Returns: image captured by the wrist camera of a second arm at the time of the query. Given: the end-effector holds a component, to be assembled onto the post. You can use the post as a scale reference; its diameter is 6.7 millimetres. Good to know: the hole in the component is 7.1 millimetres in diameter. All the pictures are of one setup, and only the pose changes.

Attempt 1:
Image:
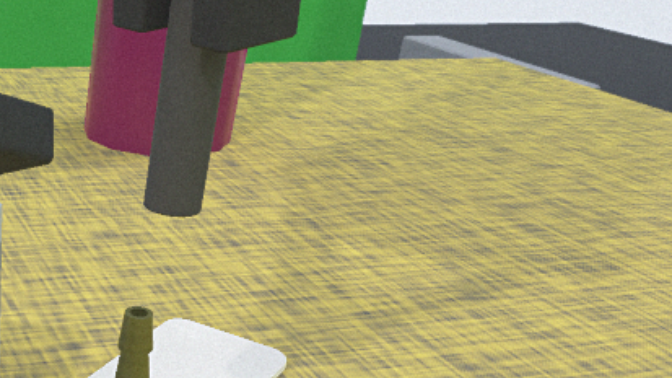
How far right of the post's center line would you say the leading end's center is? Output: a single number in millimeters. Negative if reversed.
4
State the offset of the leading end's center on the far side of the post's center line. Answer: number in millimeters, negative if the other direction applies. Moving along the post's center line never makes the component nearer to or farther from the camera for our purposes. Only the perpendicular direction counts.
-3

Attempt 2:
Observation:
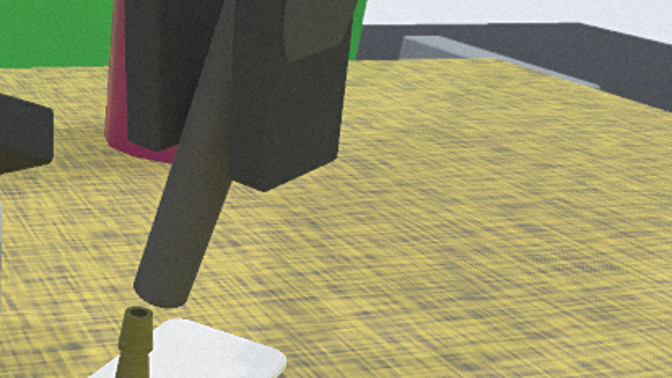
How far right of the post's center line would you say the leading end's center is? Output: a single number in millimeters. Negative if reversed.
3
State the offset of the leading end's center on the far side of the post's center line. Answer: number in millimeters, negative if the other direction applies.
-6

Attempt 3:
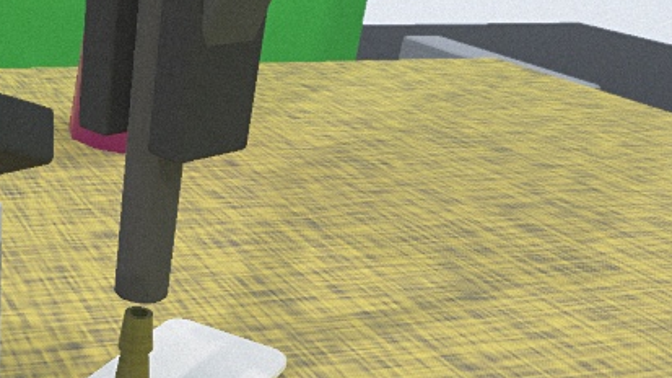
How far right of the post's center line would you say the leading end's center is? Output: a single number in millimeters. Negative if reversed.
0
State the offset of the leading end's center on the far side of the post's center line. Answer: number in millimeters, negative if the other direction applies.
0

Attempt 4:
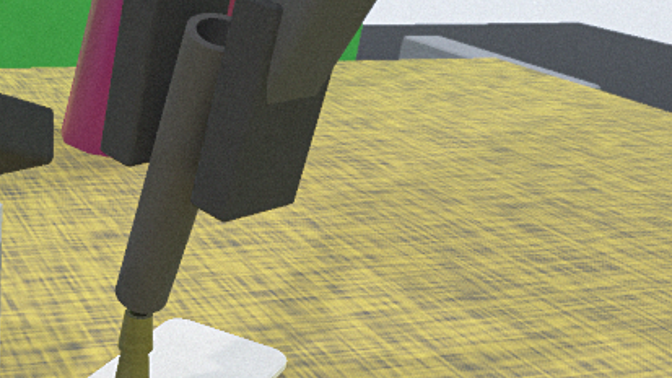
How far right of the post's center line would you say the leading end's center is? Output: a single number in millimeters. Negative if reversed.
0
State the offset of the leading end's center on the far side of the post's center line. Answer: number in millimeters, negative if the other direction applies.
0

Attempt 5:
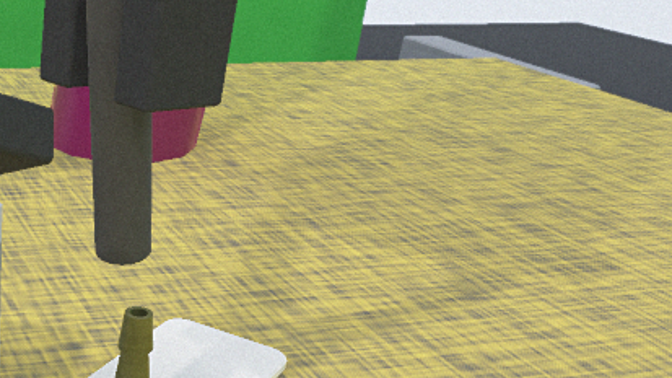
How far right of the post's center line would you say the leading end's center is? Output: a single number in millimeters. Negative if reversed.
-4
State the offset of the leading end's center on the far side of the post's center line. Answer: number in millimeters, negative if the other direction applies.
-3

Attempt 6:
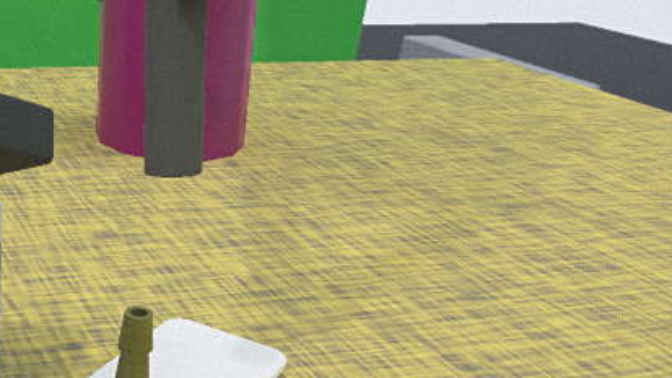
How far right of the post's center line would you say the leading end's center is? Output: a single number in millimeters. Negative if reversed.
3

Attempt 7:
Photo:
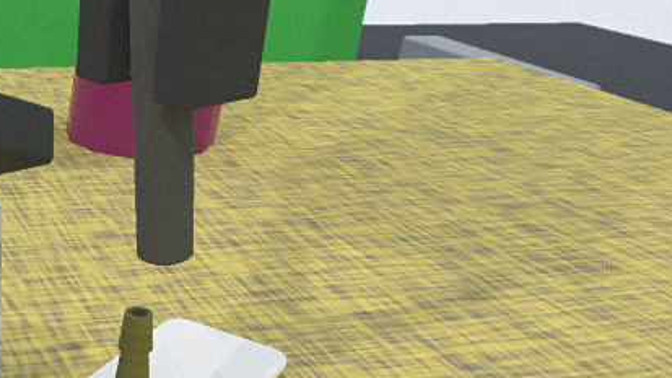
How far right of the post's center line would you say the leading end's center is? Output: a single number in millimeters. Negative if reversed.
3
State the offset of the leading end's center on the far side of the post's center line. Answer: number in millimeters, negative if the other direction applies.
-3

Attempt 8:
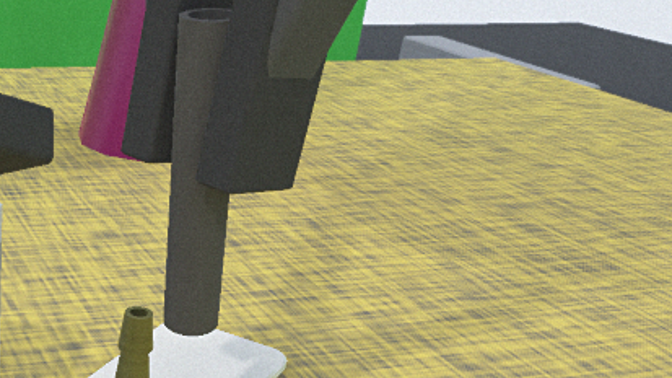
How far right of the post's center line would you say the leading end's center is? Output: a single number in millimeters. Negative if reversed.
9
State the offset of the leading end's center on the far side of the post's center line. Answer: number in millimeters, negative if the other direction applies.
-3
